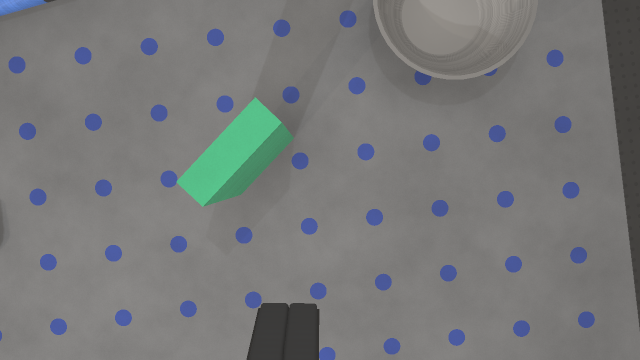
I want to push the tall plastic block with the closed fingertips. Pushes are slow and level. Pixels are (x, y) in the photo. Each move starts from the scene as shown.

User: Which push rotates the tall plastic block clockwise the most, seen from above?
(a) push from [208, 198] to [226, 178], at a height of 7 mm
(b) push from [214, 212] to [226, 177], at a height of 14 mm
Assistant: (b)

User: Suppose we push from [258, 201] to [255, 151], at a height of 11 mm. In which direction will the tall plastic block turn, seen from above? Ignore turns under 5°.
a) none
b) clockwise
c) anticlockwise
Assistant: b
